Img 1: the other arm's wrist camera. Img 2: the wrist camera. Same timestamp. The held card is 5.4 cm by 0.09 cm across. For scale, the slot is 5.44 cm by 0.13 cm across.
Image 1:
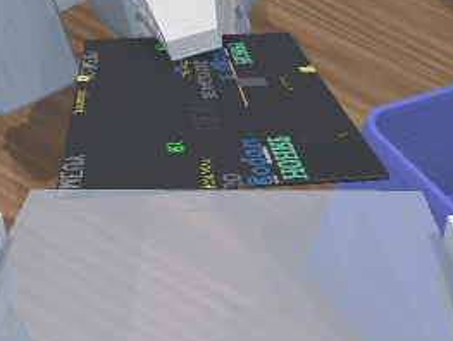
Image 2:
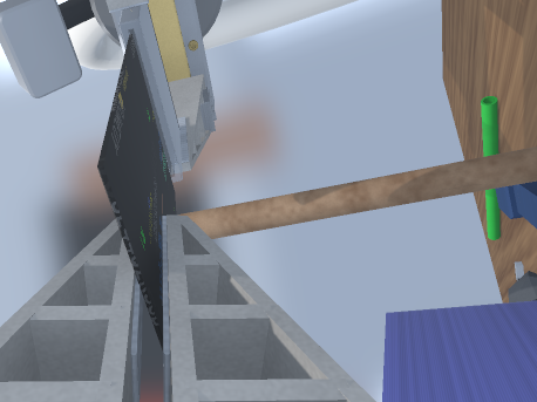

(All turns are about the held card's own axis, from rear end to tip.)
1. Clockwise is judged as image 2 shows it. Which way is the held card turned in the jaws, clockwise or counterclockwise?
counterclockwise

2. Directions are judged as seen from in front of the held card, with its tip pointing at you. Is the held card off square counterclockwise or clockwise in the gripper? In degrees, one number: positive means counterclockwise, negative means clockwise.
-14

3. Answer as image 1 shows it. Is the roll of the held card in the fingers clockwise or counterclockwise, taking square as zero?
clockwise

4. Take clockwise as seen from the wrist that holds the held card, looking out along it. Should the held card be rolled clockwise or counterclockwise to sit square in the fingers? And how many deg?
14 deg clockwise
